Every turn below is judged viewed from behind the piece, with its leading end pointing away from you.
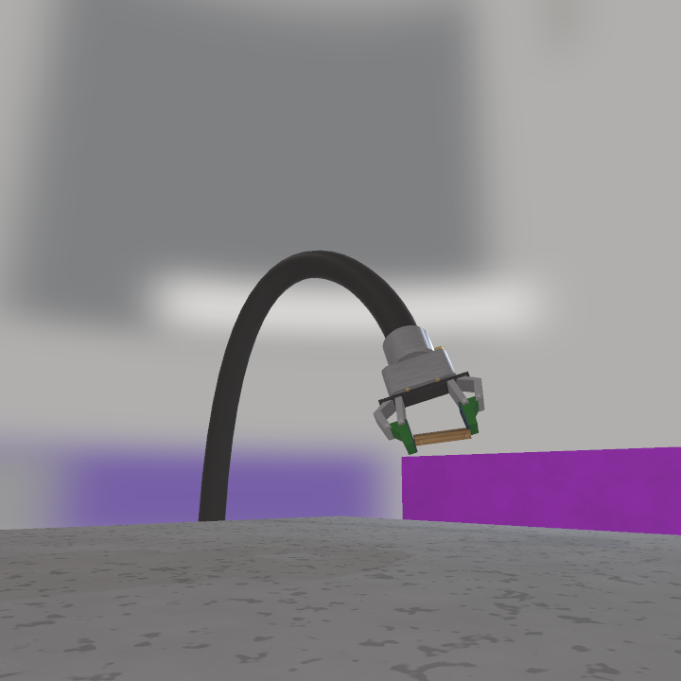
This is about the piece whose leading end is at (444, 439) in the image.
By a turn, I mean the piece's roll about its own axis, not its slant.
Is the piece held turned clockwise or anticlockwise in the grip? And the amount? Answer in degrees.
anticlockwise, 10 degrees
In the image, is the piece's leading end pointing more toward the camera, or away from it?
toward
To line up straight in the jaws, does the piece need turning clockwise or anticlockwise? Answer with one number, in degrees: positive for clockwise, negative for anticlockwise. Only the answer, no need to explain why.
10
